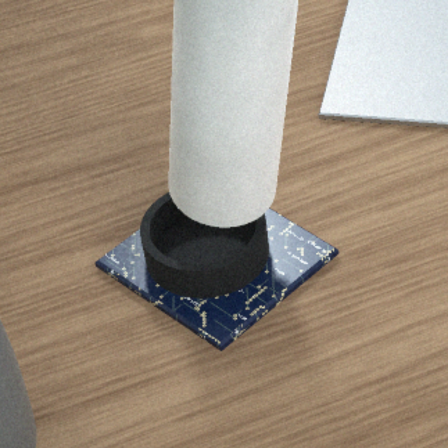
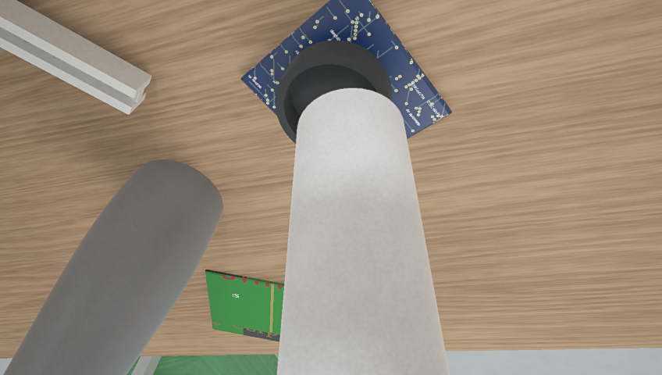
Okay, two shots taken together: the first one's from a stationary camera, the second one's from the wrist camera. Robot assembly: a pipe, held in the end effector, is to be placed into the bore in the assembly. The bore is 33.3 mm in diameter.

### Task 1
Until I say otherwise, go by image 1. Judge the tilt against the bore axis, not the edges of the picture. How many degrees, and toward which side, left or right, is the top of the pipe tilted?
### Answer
8 degrees, right
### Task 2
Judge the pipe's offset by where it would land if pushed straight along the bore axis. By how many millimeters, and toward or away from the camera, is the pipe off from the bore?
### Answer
1.2 mm away from the camera.
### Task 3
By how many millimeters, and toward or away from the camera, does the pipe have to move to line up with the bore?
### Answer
1.2 mm toward the camera.
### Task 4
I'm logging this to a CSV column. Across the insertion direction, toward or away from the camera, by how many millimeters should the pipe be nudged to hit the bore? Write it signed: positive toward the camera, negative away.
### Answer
1.2
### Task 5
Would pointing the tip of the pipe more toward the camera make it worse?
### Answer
No
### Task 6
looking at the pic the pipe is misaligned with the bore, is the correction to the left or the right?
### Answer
to the left
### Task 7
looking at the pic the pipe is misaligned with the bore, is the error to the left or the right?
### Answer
to the right
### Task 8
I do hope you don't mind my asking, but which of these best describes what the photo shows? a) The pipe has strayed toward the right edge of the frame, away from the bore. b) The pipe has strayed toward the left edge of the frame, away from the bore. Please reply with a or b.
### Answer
a
